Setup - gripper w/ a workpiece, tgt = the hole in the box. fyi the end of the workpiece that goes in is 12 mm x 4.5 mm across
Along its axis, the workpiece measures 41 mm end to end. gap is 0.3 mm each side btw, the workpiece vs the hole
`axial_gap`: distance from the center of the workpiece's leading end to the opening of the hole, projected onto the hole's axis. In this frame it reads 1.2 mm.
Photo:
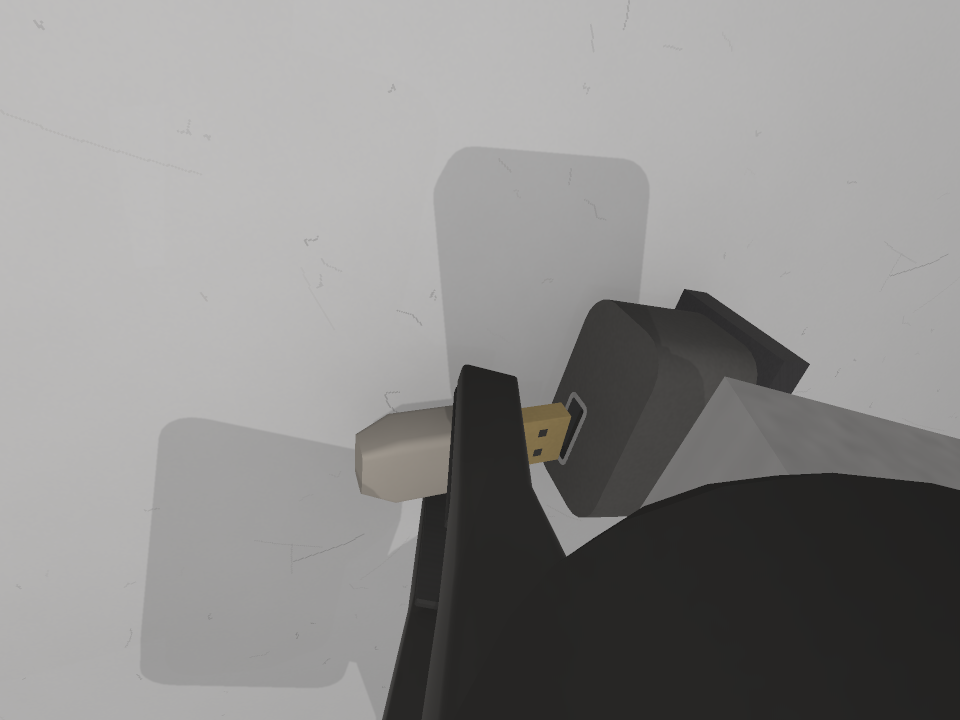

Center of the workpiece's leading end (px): (560, 431)
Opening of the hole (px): (568, 428)
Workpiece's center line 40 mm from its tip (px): (363, 463)
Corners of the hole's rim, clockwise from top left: (573, 396), (584, 411), (562, 460), (553, 444)
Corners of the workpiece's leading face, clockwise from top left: (561, 401), (572, 416), (558, 459), (549, 444)
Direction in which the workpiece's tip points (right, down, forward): [0.93, -0.10, 0.37]
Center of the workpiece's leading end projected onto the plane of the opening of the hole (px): (565, 431)
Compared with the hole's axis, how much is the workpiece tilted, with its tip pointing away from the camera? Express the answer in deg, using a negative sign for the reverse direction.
-2
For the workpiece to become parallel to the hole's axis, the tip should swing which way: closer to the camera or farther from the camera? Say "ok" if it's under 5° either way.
ok
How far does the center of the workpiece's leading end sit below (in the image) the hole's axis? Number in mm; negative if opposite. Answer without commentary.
0.6
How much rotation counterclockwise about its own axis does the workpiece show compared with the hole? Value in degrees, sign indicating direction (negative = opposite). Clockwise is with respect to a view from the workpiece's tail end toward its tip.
-4
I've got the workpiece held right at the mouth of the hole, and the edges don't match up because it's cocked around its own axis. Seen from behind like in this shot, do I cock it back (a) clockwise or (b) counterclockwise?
b
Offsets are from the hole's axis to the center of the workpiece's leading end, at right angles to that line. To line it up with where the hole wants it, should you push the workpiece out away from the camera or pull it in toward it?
Pull in
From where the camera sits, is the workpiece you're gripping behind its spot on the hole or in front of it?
Behind
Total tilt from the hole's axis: 10°
